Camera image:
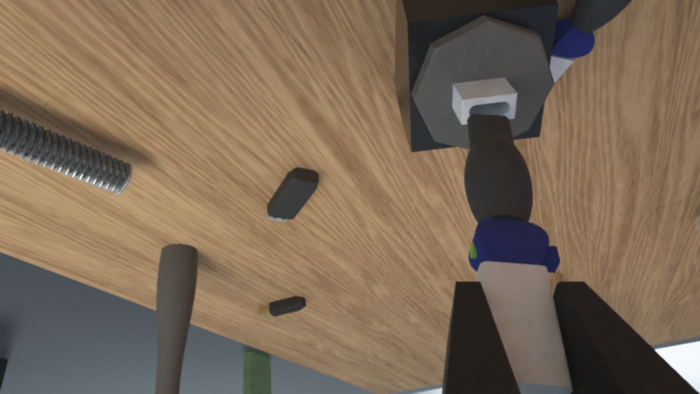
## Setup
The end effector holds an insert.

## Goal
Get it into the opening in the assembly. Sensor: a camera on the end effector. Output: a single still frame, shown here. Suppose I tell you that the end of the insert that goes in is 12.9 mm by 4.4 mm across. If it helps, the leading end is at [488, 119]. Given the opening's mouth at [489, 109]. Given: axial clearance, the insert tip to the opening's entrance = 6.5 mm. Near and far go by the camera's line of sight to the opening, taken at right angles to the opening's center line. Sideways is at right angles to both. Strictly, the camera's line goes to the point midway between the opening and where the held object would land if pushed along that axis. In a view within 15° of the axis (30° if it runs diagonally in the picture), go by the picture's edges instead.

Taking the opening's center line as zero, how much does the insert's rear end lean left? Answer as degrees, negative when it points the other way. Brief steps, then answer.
Leading end at [488, 119]
50 mm back along its center line: [507, 249]
If it were straight, that would be at [552, 222]
The difference has a component of 53.9 px left
At about 4.43 px/mm, that's 53.9 / 4.43 = 12.2 mm
Its rear end leans asin(12.2 / 50) = 14° that way, so its leading end points right
Final answer: 14
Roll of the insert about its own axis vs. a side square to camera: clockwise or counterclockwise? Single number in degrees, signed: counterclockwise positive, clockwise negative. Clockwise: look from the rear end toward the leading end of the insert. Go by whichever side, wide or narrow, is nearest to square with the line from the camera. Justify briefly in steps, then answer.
Across its leading end, its midline runs from [468, 118] to [507, 121]
Square to the camera, that would run from [468, 123] to [508, 116]
So it's rolled about 18° clockwise
Final answer: -18
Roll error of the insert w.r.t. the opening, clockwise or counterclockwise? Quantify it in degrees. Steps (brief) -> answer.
Across its leading end, its midline runs from [468, 118] to [507, 121]
Matched to the opening, that would run from [467, 120] to [508, 119]
So it's rolled about 6° clockwise
Final answer: 6° clockwise
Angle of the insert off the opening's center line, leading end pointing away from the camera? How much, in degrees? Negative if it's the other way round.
-3
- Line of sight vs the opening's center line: 32°
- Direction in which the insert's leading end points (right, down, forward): [0.10, -0.72, 0.69]
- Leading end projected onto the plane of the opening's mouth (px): [482, 110]
